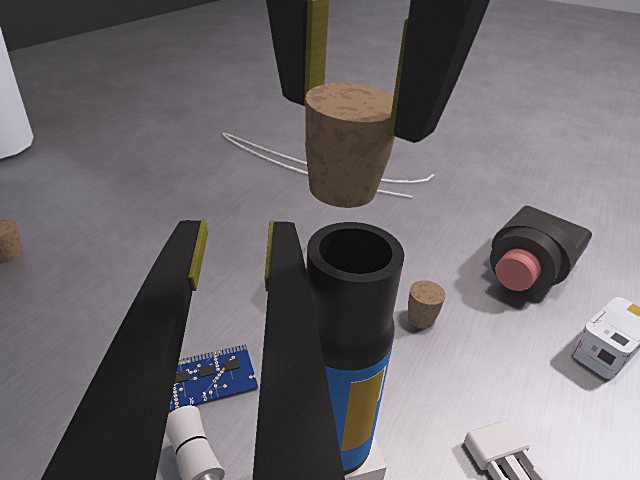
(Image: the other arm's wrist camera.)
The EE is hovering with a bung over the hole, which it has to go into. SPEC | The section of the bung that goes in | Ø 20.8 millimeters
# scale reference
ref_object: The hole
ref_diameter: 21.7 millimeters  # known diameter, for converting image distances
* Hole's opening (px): [355, 249]
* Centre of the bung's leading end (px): [342, 188]
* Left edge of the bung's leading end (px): [309, 184]
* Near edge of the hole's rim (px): [353, 273]
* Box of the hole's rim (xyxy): [319, 228, 392, 273]
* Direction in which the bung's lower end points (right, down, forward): [-0.08, 0.78, 0.62]
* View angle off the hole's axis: 52°
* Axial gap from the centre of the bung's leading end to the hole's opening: 23.3 mm
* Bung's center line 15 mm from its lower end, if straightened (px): [347, 134]
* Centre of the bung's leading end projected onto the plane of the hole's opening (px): [336, 258]
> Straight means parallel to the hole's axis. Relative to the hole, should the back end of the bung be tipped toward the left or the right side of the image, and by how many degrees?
Toward the left side, 2 degrees
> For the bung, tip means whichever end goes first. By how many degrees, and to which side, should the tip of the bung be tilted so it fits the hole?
2° to the right
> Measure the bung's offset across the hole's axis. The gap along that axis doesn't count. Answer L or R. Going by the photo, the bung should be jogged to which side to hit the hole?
R
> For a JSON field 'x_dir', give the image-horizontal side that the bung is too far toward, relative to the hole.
left
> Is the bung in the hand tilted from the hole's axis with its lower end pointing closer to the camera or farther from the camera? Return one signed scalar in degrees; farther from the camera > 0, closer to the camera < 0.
1
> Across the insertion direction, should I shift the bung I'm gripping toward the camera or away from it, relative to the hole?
I should shift it away from the camera.
